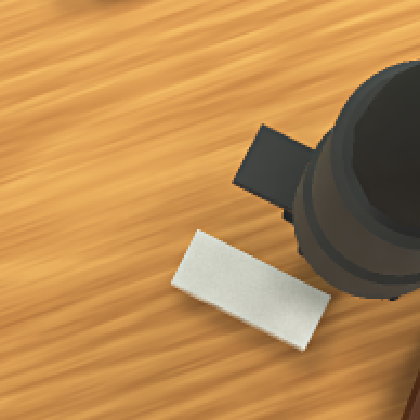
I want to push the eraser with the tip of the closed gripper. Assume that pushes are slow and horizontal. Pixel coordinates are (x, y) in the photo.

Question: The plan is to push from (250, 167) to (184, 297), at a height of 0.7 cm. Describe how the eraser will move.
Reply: It slides, and turns counterclockwise by about 55° (seen from above).
